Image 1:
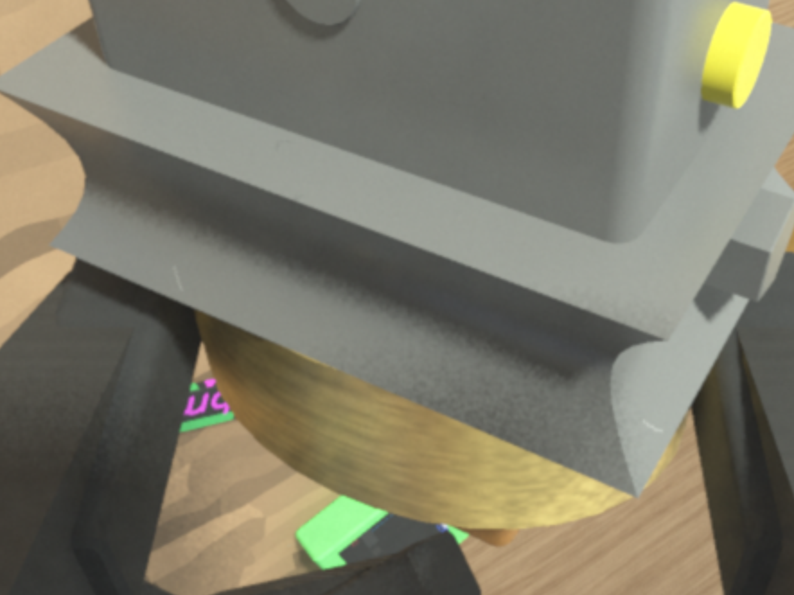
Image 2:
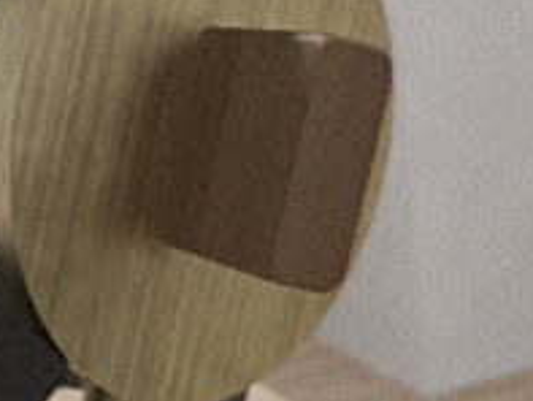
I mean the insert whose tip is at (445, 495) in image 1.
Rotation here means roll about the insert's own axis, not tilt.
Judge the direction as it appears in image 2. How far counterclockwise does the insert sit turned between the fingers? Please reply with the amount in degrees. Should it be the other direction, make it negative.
29
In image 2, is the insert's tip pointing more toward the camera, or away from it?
toward
